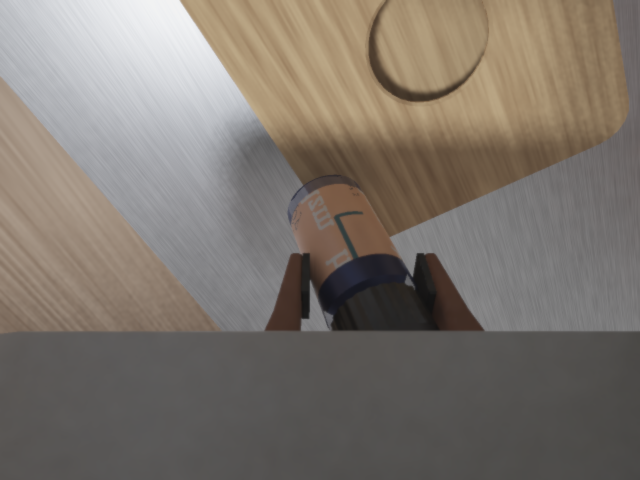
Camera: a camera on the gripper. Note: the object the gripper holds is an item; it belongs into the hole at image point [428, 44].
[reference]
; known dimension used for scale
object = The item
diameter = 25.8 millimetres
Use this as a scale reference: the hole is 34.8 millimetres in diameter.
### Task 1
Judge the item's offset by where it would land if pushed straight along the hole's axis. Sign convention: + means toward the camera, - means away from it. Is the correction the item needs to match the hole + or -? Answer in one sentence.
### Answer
The correction is +.

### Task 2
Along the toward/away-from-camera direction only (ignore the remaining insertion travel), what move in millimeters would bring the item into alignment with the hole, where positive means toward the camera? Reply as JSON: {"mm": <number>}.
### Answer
{"mm": 35}

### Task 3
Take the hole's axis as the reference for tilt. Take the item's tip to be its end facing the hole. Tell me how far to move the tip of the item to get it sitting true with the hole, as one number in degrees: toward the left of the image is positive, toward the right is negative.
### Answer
-12°

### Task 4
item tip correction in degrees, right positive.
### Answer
12

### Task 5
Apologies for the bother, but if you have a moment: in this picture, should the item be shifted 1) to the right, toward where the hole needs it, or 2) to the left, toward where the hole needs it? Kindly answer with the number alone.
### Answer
1

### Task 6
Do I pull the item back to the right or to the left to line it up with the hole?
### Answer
right

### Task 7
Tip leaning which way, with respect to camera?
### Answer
Toward the camera.
